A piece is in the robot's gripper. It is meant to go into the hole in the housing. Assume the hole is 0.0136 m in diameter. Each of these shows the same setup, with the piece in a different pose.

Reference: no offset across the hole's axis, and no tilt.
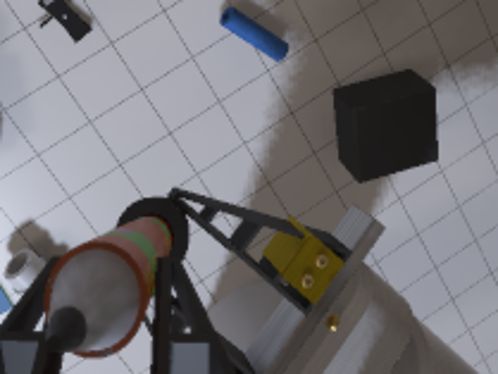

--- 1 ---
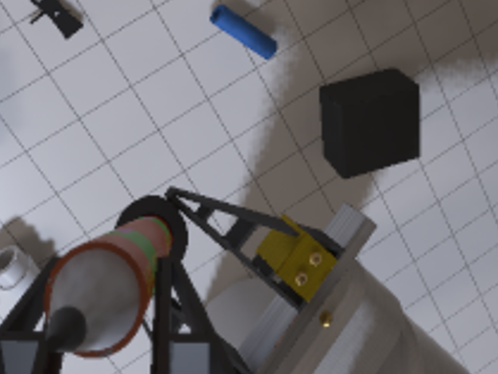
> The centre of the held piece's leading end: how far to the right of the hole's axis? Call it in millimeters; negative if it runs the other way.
0.0

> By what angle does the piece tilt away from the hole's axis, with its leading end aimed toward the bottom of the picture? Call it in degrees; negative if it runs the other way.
1

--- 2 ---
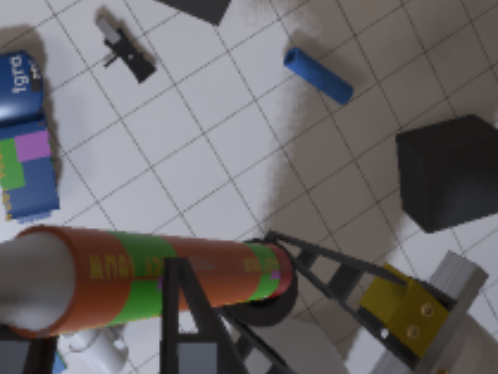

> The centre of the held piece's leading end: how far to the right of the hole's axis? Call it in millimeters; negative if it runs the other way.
2.7

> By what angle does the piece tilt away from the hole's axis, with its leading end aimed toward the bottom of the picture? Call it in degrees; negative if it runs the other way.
0

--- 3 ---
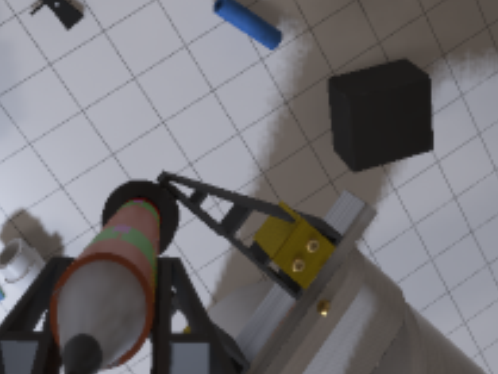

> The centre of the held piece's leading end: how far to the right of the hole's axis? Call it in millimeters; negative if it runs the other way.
-0.1

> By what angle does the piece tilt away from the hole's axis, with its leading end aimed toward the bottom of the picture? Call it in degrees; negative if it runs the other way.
-3

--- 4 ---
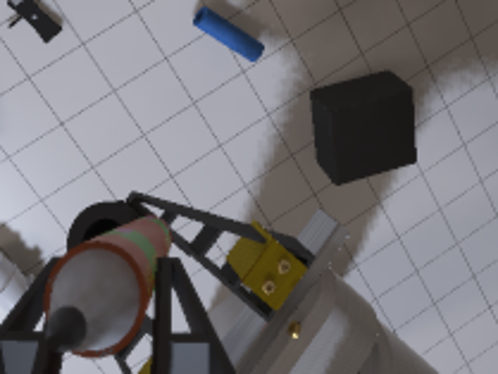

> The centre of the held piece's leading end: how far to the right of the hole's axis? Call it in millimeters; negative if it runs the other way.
13.6

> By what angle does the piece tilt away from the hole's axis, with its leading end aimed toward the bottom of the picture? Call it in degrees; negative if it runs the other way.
0

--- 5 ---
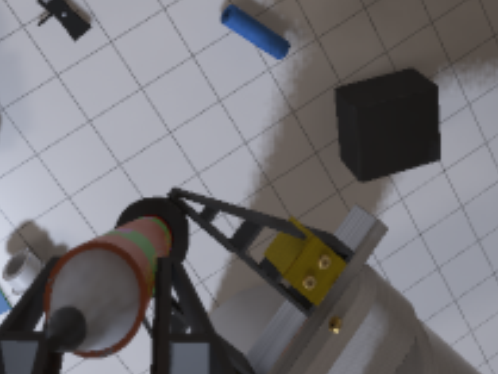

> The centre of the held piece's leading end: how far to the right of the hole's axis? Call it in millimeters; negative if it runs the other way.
-0.1

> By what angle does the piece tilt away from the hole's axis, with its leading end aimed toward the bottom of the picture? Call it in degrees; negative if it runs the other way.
0

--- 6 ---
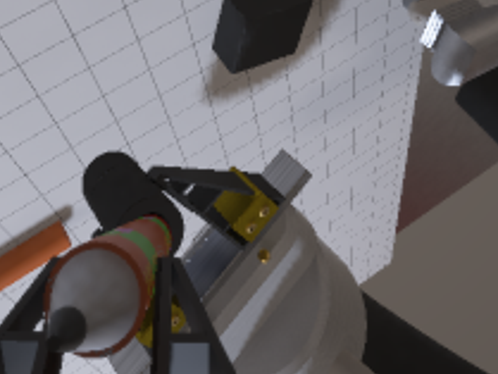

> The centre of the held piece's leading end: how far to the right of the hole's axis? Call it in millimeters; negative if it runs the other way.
-3.0

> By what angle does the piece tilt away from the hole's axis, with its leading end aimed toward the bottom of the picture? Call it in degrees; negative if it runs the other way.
21

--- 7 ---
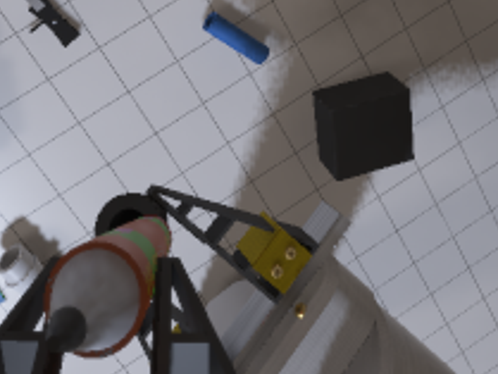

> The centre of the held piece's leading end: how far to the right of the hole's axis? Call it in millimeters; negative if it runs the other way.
8.3

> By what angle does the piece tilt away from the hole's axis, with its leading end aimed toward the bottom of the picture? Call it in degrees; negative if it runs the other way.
0
